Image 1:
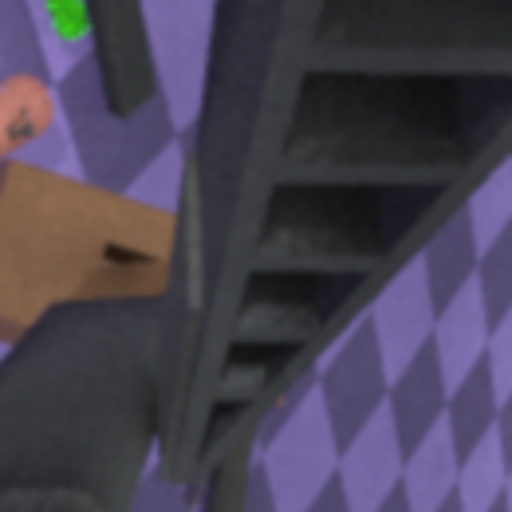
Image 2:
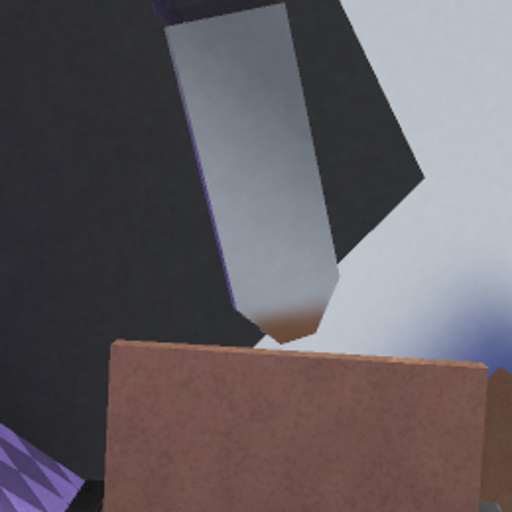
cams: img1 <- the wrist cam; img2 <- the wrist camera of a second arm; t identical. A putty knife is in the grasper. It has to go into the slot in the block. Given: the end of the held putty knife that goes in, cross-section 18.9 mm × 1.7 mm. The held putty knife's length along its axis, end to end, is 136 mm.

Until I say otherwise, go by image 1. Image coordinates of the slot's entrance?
(160, 268)
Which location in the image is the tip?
(154, 263)
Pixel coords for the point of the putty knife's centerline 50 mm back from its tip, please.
(116, 326)
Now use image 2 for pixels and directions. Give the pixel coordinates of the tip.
(297, 338)
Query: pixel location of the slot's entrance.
(308, 356)
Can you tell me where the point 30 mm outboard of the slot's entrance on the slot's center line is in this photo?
(318, 174)
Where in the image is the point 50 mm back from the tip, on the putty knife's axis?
(226, 18)
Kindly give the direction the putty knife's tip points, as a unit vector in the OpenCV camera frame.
[0.19, 0.90, 0.40]
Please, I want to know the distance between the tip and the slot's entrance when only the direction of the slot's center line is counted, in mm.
3 mm
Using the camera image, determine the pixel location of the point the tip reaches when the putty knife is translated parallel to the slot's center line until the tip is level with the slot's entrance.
(296, 355)
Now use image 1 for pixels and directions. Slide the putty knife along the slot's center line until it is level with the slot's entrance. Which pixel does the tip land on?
(149, 264)
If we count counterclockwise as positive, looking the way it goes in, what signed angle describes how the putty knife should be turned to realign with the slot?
-22.8°
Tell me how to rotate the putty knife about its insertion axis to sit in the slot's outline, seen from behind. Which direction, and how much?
Clockwise, 22.8 degrees
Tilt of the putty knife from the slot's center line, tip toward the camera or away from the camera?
away
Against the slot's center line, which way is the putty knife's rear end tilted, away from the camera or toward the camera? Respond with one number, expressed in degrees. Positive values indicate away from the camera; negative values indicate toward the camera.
-23.3
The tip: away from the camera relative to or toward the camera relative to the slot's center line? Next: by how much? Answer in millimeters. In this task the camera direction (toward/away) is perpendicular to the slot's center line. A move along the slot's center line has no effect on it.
toward, 2 mm
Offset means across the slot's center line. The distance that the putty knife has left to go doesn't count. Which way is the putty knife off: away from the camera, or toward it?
toward
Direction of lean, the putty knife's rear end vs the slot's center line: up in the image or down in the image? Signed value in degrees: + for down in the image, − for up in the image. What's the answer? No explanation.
8.1
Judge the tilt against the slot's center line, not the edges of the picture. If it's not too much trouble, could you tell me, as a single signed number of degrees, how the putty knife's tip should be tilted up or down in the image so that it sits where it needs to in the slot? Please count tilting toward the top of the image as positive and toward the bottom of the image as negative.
-8.1°
